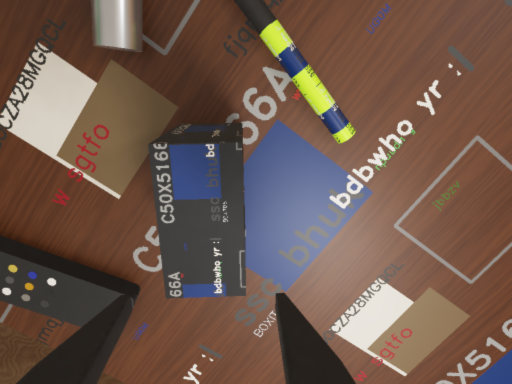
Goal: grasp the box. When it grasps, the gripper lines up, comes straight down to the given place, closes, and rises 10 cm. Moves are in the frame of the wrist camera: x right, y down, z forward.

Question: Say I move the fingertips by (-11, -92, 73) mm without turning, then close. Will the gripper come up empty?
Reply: Yes

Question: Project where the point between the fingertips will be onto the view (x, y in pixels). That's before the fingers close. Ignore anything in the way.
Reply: (204, 123)
